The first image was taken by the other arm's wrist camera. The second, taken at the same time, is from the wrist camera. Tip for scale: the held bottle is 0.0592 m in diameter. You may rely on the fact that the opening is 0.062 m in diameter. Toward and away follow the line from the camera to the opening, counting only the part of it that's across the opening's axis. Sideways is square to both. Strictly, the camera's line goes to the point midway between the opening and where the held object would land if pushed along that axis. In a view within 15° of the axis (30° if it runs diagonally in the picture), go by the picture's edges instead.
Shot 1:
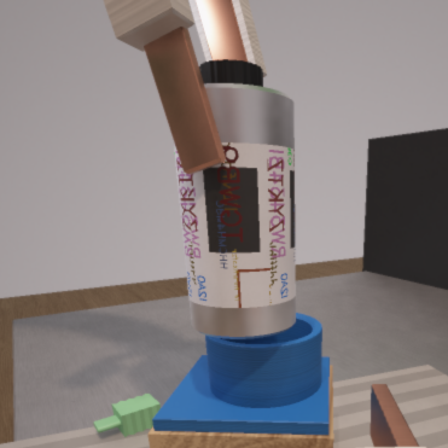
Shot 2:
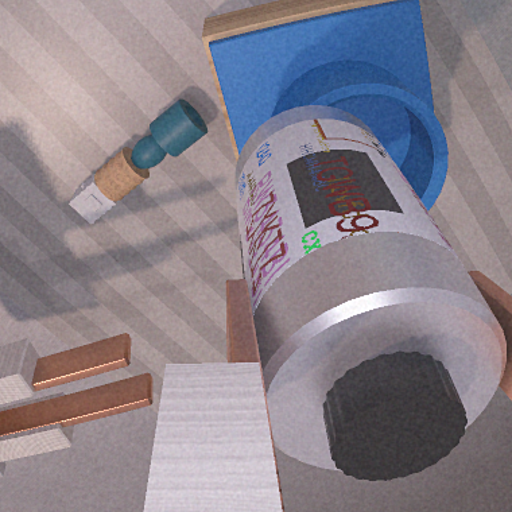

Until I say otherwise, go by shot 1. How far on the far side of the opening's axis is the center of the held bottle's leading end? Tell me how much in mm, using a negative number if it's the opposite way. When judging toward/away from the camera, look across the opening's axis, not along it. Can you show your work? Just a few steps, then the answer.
Shot 1: leading end at [244, 323], opening at [264, 326]
Shot 2: leading end at [310, 176], opening at [364, 170]
Let g be the gap along the axis, d the offset away from shot 1's camera, and s the offset to the right in shot 1
s ≈ -11.6 mm
In shot 1 it looks 1.8 mm out along the axis: 0.95 g + 0.31 d + 0.01 s = 1.8
In shot 2 it looks -19.5 mm across the axis (right is positive): 0.99 d - 0.12 s = -19.5
Solving: g = 8.9 mm, d = -21.1 mm
Answer: -21.1
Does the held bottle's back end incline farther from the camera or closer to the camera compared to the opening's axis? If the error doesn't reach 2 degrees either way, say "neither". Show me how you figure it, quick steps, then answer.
If it were straight, the held bottle would be seen about 72° from end-on
It's seen about 73° from end-on
Its back end leans 73 - 72 = 1° farther from the camera, so its leading end points closer to the camera
Answer: neither
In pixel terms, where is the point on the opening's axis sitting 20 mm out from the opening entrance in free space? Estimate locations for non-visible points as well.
[262, 295]
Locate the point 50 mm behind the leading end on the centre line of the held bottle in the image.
[240, 234]
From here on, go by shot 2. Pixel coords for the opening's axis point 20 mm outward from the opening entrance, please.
[376, 193]
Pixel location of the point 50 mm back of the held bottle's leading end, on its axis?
[335, 245]
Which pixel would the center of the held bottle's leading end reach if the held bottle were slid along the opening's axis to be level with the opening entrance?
[307, 166]
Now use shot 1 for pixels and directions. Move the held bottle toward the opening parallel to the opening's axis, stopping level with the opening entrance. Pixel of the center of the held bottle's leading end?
[245, 338]
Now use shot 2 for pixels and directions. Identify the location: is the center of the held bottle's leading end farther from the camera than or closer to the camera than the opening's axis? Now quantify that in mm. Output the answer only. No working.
closer, 12.2 mm
